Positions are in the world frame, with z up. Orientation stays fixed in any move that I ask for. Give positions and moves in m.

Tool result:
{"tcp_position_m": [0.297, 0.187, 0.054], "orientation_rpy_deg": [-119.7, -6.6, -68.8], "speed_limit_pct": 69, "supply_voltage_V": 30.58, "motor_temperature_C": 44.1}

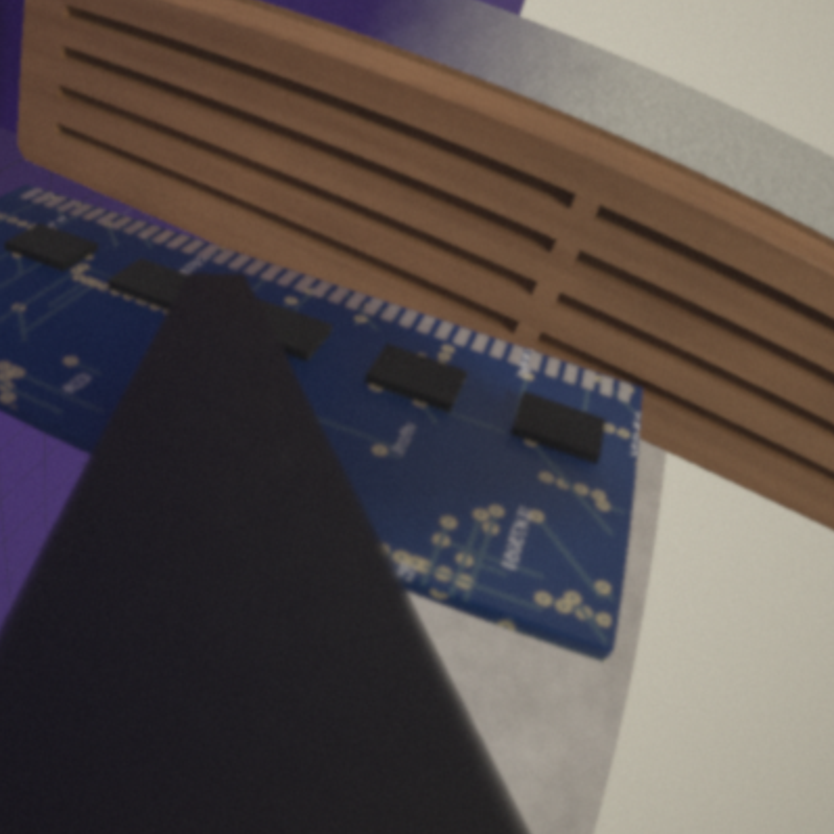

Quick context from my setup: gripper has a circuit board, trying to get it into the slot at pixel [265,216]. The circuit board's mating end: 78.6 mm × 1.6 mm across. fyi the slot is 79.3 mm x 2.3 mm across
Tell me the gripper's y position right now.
0.187
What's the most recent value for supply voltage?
30.58 V
